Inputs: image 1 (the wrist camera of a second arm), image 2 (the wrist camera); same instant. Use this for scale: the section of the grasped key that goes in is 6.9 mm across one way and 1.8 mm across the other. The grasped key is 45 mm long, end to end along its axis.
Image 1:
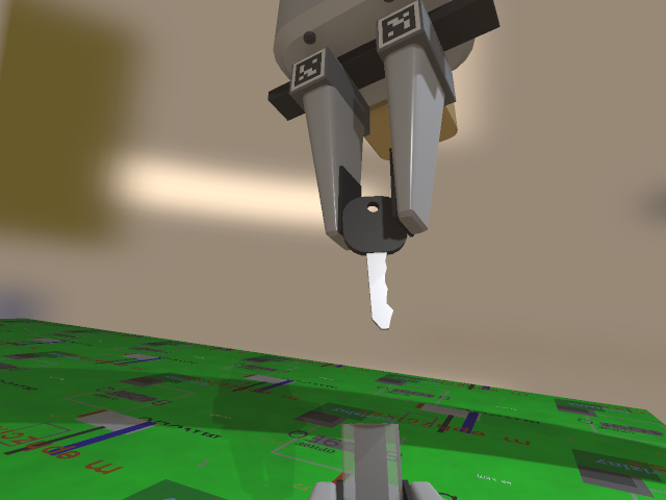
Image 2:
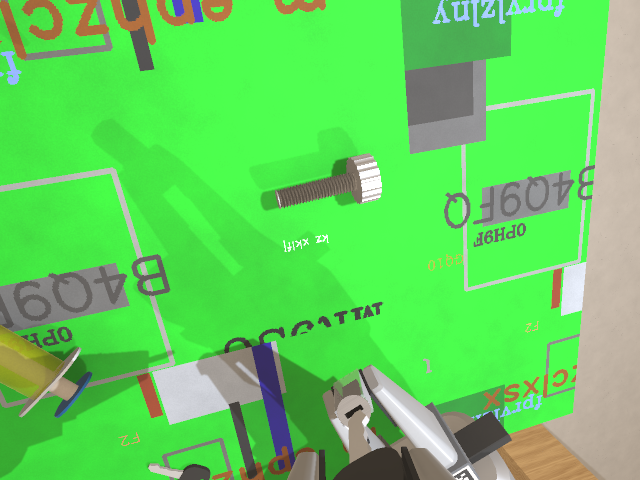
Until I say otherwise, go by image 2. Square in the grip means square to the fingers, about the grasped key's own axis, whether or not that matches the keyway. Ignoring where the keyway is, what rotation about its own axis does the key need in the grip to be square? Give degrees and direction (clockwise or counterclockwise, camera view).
31° clockwise
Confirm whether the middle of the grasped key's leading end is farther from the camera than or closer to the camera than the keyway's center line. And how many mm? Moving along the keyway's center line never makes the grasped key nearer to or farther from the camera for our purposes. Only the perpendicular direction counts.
12.1 mm closer
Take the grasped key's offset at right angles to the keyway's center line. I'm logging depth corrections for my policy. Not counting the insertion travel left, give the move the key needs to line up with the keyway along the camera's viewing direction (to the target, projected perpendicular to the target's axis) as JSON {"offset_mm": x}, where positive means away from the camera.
{"offset_mm": 12.1}
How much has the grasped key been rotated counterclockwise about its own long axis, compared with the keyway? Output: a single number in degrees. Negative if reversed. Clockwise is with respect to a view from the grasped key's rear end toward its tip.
-1
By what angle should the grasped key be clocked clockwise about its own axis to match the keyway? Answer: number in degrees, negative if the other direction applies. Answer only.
-1
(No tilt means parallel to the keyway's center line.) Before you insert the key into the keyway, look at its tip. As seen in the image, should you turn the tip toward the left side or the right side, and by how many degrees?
The left side, 2 degrees
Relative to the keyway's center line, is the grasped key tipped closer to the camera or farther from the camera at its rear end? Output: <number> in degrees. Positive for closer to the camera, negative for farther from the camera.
-1
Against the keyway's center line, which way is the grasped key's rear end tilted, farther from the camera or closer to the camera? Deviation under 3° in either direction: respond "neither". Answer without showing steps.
neither
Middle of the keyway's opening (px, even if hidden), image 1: [369, 425]
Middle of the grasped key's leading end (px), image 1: [384, 329]
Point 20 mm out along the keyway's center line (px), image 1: [366, 341]
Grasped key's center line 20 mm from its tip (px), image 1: [378, 265]
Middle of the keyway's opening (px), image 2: [354, 411]
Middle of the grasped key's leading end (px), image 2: [358, 413]
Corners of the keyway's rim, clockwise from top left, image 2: [344, 414], [360, 404], [363, 408], [347, 419]
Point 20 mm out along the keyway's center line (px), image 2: [358, 440]
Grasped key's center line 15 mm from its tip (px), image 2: [361, 441]
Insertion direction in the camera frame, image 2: [0.02, -0.05, 1.00]
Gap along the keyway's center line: 26.2 mm
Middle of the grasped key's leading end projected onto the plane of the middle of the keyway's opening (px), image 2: [353, 379]
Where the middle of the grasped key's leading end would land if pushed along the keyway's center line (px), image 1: [390, 427]
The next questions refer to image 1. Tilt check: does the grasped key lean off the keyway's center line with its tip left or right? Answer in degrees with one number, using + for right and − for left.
2
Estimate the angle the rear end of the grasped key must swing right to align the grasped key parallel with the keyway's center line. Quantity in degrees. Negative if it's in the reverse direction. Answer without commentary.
2
